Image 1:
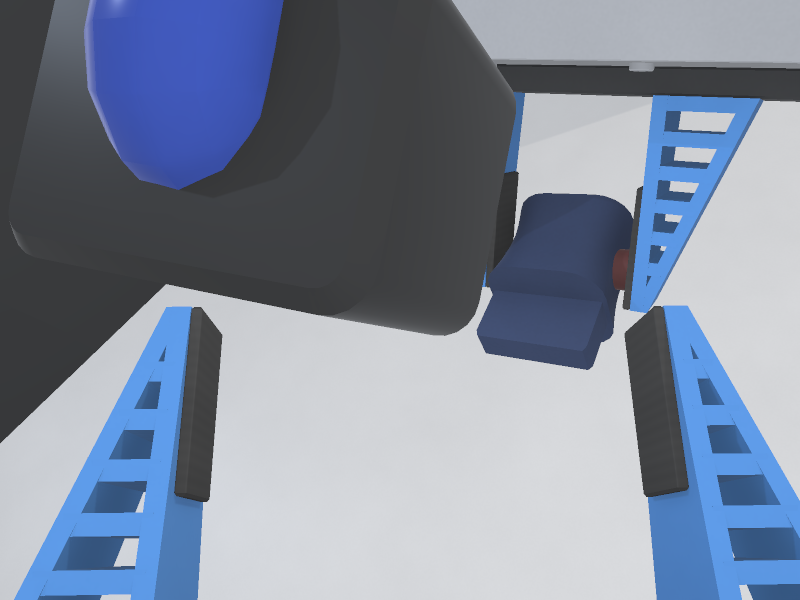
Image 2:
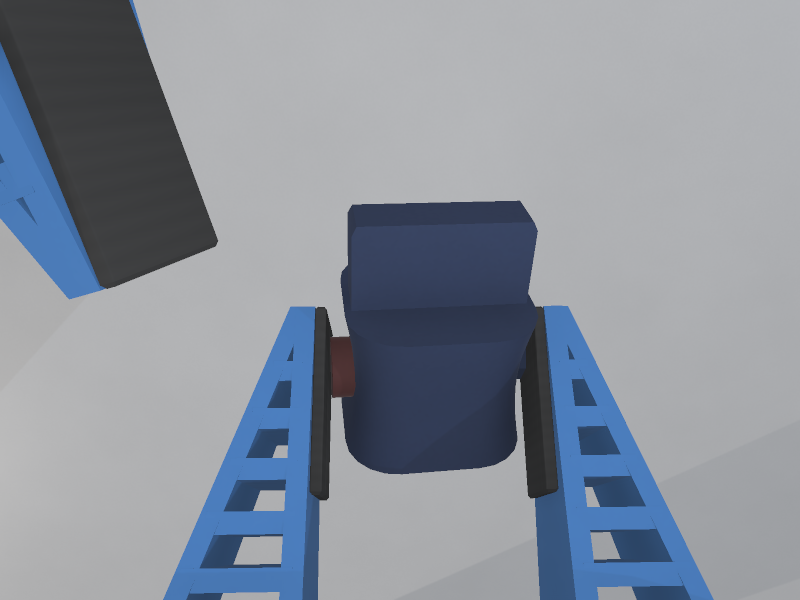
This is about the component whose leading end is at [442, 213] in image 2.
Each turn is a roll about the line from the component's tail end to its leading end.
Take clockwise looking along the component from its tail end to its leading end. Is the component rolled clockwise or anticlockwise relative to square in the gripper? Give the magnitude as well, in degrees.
clockwise, 7 degrees
